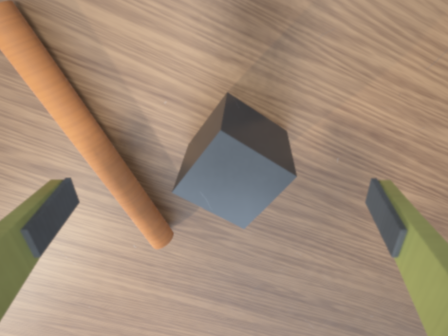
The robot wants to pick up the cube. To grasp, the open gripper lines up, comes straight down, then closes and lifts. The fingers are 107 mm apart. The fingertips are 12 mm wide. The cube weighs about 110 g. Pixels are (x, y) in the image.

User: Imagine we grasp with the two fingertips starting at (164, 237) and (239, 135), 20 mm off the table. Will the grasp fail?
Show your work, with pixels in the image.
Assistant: Way in: a finger hits the cube at (229, 158).
Answer: Yes
